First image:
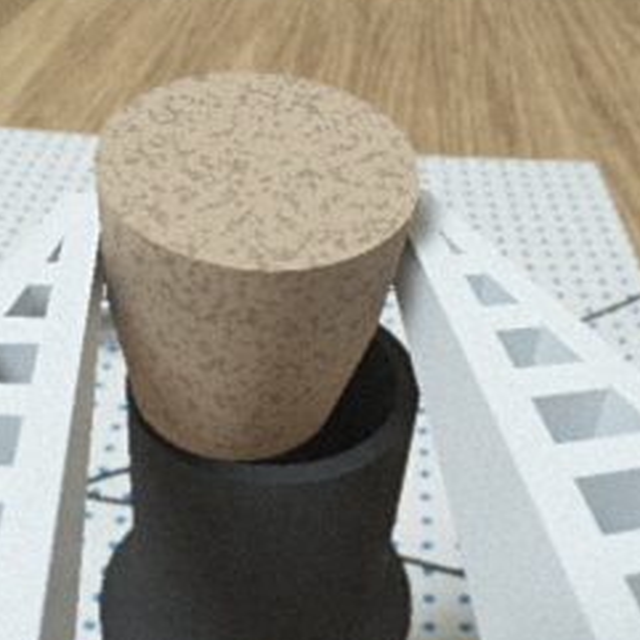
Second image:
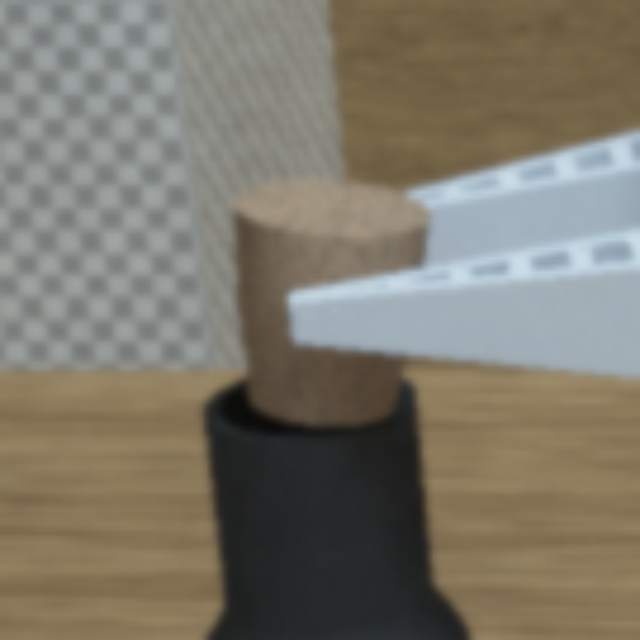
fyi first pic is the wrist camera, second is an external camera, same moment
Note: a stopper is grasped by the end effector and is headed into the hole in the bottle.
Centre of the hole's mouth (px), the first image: (273, 377)
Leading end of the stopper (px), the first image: (234, 379)
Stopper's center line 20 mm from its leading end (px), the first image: (248, 249)
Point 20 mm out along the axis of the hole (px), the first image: (282, 234)
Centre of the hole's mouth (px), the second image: (309, 402)
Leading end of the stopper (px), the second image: (323, 400)
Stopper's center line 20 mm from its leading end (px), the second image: (329, 278)
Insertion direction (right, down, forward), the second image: [0.06, 0.91, 0.42]
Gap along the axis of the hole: 1.8 mm
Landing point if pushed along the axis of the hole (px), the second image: (324, 411)
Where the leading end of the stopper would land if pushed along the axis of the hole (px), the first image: (233, 391)
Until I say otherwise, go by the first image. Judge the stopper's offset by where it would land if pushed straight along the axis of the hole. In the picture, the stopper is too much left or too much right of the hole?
Too much left
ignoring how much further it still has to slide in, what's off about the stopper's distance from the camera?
it's too close
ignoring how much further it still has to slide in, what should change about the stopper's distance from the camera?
make it farther
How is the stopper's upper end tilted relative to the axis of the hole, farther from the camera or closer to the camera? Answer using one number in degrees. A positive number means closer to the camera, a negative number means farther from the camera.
8
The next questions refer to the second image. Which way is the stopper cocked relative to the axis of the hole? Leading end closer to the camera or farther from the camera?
Closer
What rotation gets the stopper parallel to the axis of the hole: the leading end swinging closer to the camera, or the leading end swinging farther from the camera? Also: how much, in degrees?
2° farther
